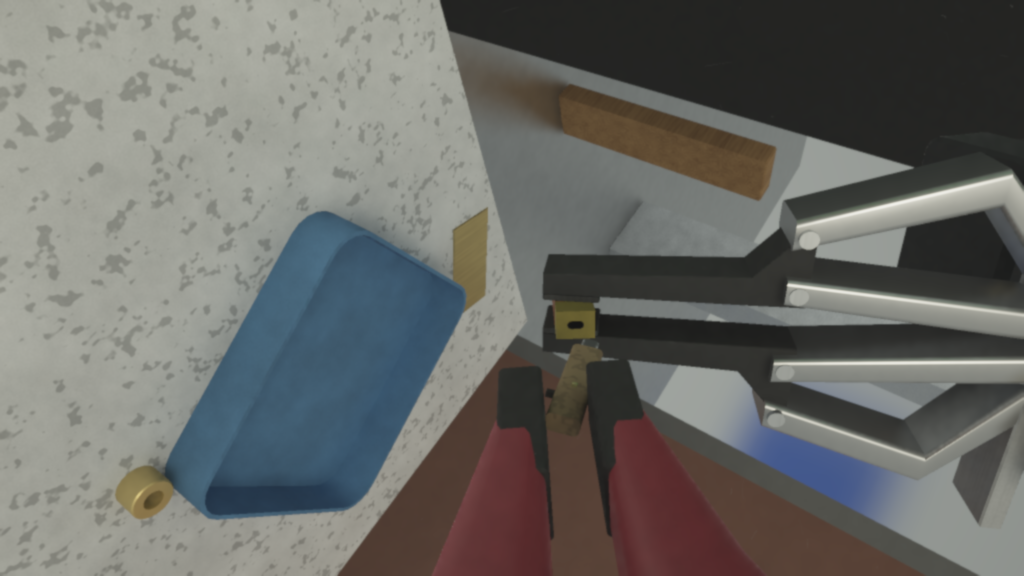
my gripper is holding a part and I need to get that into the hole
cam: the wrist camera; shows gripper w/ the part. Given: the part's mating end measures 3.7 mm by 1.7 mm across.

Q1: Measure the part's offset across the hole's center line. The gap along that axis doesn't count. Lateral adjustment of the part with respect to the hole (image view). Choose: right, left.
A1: Left
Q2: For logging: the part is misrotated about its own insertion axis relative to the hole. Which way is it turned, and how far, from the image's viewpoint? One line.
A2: clockwise 9 degrees
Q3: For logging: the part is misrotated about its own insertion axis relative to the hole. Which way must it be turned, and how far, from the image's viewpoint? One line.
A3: counterclockwise 9 degrees
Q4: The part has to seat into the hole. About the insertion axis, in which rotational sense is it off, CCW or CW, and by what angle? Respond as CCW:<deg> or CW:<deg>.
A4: CW:9
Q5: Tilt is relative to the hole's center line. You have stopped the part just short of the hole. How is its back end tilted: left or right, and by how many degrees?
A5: Left, 15°
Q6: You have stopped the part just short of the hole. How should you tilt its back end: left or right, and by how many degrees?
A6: Right, 15°
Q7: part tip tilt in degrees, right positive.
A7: 15
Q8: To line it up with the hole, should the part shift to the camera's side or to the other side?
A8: the other side
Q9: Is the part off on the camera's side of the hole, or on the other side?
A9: the camera's side
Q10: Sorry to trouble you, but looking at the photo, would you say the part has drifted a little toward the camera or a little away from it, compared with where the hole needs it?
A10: toward
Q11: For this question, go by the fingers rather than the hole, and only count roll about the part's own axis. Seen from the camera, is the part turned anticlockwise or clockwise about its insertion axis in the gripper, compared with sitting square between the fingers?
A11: Clockwise
